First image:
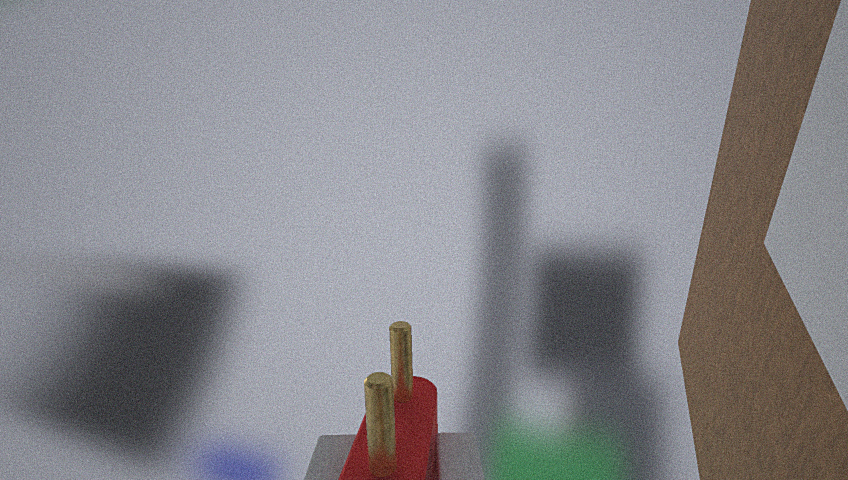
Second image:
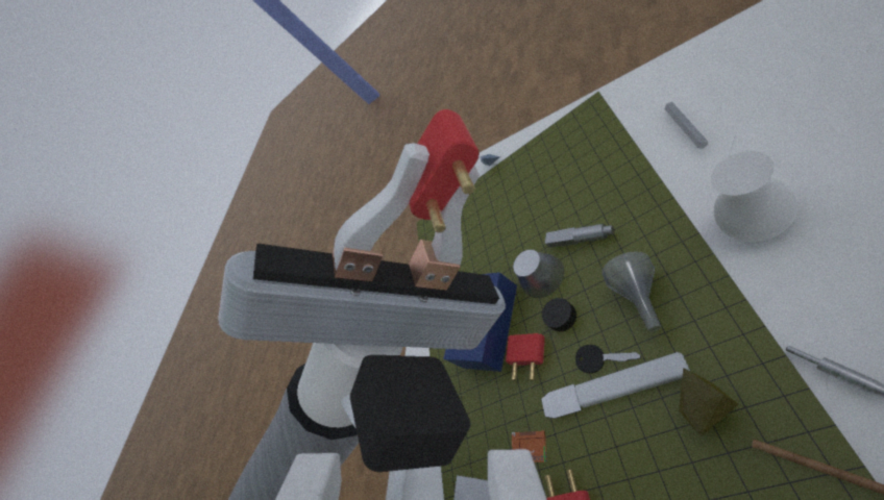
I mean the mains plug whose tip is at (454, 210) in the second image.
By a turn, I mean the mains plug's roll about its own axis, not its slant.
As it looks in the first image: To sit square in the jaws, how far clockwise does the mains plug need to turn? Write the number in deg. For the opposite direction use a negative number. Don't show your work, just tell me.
-8
